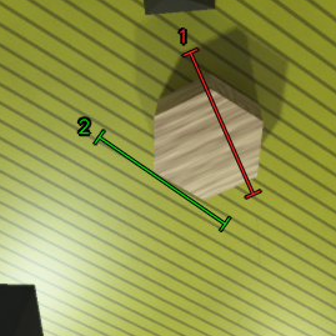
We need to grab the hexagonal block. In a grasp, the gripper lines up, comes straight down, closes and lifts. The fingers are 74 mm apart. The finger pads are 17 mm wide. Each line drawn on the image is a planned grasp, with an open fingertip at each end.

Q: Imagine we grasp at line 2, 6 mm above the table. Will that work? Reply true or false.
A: false
